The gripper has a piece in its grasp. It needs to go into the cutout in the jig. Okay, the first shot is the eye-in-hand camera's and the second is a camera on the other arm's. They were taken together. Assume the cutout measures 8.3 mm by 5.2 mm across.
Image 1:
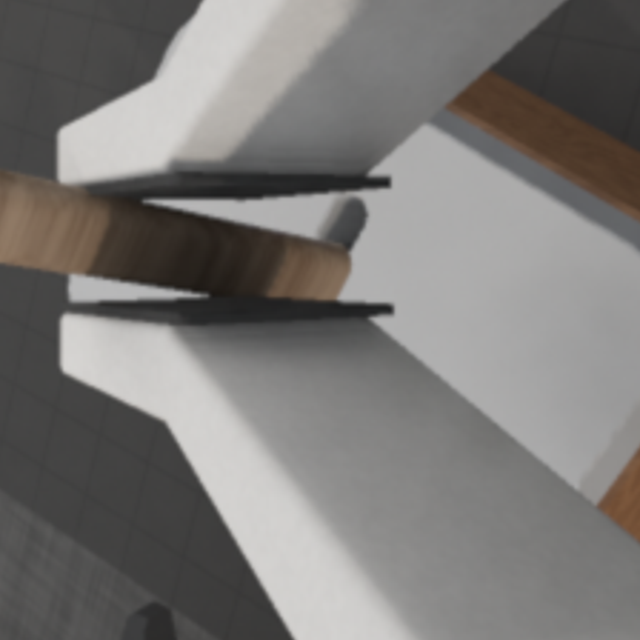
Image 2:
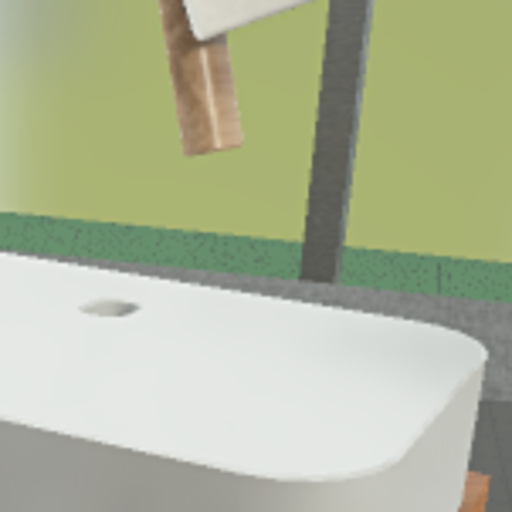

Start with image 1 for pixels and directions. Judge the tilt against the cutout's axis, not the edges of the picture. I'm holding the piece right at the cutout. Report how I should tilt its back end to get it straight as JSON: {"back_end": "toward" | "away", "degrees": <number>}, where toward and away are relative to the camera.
{"back_end": "toward", "degrees": 12}
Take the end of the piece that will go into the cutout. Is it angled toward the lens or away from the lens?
Toward the lens
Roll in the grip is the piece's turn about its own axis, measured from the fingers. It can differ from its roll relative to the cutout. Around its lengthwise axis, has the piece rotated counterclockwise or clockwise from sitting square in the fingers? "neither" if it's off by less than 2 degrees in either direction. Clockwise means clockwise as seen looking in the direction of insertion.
Clockwise
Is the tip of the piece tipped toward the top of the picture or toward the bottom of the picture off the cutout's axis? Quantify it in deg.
9 degrees down
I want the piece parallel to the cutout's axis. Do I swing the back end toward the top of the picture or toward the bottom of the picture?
Down
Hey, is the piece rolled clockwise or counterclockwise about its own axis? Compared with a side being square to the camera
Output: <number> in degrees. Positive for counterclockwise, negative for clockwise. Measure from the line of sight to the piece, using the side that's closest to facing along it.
-23
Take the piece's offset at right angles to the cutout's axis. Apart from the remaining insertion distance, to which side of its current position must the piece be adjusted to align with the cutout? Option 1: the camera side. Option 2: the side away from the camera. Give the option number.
2
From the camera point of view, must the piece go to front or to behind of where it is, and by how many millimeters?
To behind, 9 mm
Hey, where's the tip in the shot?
(329, 279)
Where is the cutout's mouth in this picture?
(341, 226)
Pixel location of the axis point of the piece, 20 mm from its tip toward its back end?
(187, 252)
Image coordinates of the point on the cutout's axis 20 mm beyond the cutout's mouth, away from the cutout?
(250, 225)
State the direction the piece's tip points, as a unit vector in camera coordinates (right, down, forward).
[0.80, 0.15, 0.58]
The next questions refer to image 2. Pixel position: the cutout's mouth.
(112, 306)
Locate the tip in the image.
(214, 152)
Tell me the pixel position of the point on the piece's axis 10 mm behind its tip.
(197, 50)
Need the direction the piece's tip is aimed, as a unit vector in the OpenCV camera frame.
[0.17, 0.95, 0.25]
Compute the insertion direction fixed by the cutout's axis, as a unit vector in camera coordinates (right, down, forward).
[-0.06, 0.93, 0.37]
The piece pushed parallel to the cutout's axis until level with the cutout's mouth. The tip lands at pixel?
(200, 323)
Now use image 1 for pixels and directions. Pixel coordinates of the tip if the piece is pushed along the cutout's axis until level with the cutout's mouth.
(407, 275)
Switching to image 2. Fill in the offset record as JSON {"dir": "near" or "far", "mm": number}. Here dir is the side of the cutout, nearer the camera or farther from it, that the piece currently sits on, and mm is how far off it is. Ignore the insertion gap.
{"dir": "near", "mm": 5}
